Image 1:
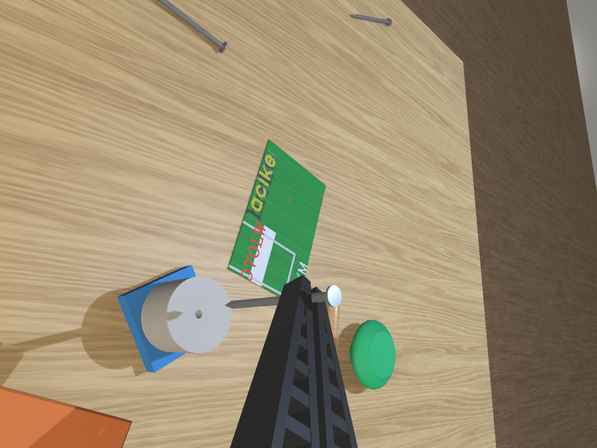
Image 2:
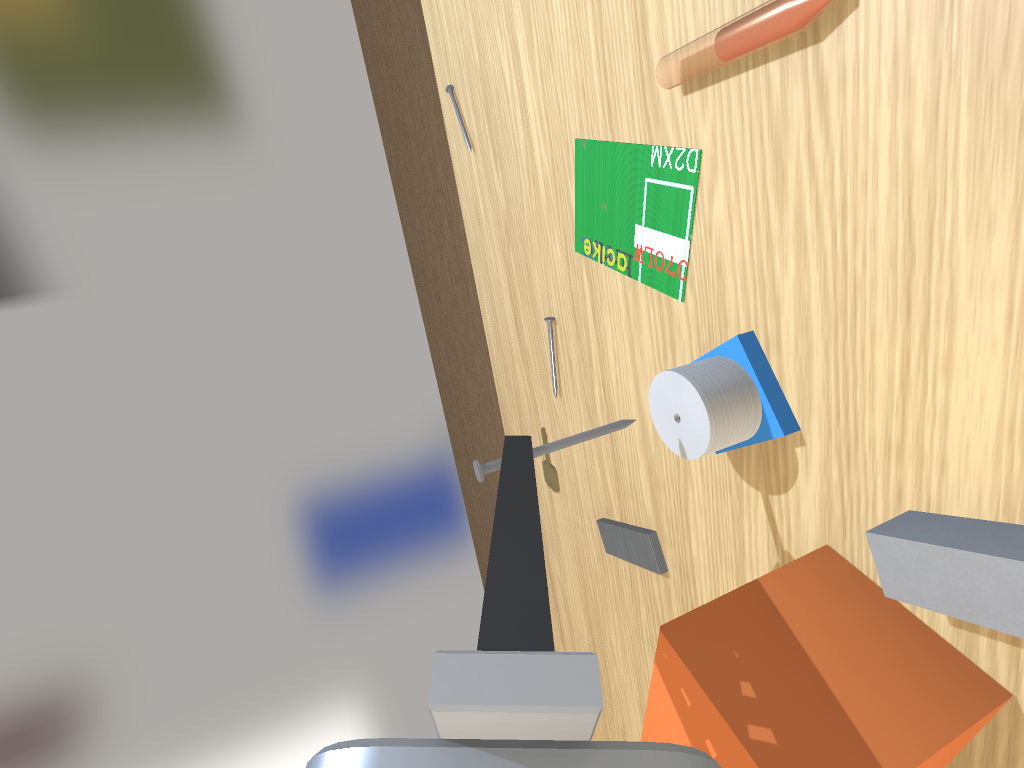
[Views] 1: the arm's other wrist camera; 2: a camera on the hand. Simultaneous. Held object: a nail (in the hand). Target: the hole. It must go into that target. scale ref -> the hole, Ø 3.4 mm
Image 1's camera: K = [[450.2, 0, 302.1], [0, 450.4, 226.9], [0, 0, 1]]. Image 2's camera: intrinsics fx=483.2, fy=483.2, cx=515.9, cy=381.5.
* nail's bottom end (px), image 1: (225, 305)
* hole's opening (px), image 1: (198, 314)
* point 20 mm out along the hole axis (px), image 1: (228, 312)
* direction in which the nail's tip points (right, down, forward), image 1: [-0.72, 0.17, 0.68]
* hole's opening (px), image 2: (677, 418)
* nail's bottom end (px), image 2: (635, 419)
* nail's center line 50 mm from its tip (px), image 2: (497, 464)
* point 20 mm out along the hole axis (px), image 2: (627, 435)
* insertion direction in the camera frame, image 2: [0.92, -0.25, 0.31]
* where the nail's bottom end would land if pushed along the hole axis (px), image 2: (670, 408)
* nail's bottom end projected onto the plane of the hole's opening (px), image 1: (205, 307)
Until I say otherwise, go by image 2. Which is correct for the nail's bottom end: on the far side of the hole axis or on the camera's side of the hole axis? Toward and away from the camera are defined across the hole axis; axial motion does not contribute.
far side
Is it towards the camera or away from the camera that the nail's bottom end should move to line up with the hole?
towards
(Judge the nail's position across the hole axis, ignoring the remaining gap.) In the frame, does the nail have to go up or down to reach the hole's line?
It has to go down in the frame.
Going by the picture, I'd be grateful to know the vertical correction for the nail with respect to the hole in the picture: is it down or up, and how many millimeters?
Down, 3.9 mm
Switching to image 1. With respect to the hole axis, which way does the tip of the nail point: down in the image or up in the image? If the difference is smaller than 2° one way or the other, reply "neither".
neither
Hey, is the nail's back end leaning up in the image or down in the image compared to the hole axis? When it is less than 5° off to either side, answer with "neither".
neither
